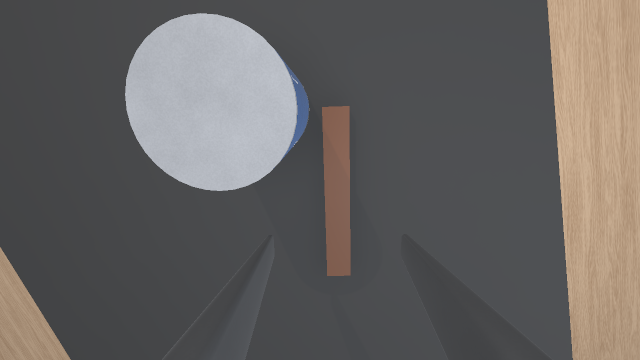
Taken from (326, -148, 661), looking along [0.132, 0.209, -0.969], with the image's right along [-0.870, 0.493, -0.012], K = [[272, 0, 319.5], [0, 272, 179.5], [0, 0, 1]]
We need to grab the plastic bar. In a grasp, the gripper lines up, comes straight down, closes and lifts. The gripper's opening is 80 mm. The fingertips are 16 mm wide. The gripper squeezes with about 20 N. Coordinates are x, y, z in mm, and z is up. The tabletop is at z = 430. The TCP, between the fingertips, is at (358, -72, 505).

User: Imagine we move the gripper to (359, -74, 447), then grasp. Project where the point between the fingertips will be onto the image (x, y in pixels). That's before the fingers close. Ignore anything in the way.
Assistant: (332, 210)

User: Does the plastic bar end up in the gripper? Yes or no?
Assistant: No
